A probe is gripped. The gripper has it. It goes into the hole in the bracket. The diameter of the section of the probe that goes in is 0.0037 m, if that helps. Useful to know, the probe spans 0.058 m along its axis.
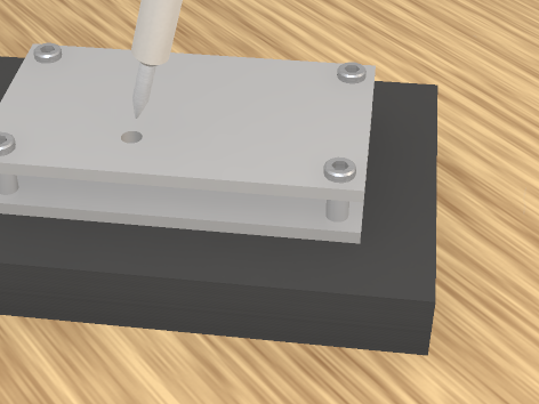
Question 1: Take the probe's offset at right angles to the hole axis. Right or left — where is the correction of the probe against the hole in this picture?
Left
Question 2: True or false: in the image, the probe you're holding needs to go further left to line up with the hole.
True
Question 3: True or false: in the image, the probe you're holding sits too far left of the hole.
False
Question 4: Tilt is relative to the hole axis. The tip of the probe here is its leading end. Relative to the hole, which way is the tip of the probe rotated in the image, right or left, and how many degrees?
Left, 13 degrees
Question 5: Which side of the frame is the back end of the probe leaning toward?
Right
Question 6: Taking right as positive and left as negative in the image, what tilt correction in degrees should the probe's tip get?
13°
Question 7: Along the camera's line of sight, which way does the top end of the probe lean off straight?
Toward the camera
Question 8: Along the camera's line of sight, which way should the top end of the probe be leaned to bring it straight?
Away from the camera
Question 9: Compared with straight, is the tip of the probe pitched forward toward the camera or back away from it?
The tip is pitched back away from the camera.
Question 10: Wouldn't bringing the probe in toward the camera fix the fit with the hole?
Yes
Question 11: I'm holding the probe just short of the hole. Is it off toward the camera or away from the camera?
It's off away from the camera.
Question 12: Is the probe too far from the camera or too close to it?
Too far from the camera, by 4.1 mm.
